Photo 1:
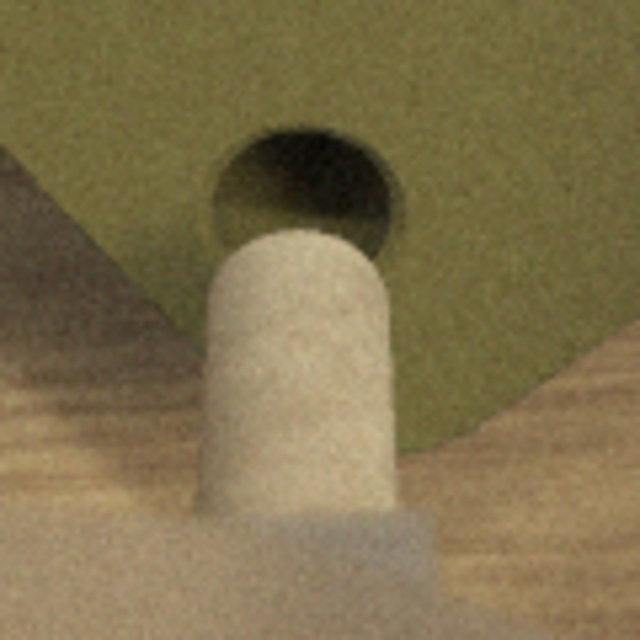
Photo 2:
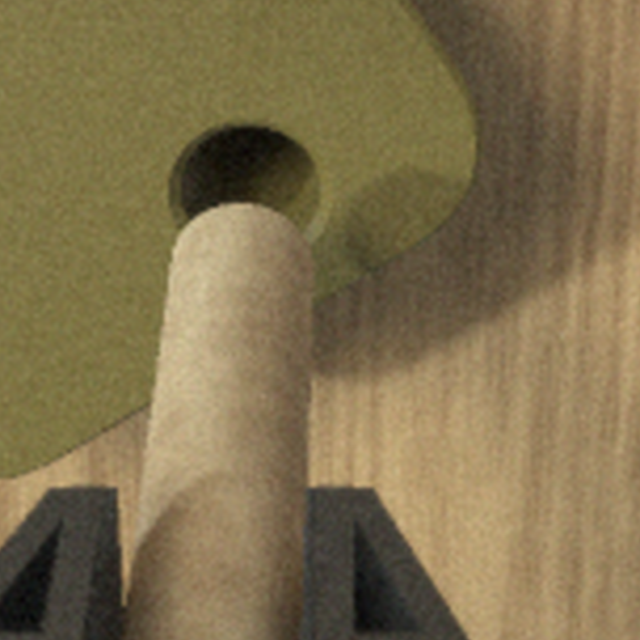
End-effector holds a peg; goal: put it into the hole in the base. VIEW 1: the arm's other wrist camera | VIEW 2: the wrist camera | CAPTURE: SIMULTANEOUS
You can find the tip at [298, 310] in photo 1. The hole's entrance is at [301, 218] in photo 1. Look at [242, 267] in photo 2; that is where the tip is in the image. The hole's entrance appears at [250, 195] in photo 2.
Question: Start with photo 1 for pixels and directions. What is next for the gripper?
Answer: It's lined up and straight, so push it straight in.
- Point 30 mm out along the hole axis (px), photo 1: [298, 472]
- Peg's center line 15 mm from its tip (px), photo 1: [297, 442]
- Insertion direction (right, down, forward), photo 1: [-0.05, -0.50, 0.86]
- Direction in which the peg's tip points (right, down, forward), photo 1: [-0.05, -0.50, 0.86]
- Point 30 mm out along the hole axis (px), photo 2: [235, 385]
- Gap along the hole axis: 12 mm
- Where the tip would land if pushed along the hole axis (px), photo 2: [248, 196]
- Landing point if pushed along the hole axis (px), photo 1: [299, 216]

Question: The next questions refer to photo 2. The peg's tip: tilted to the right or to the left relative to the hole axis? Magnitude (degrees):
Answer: 0 degrees
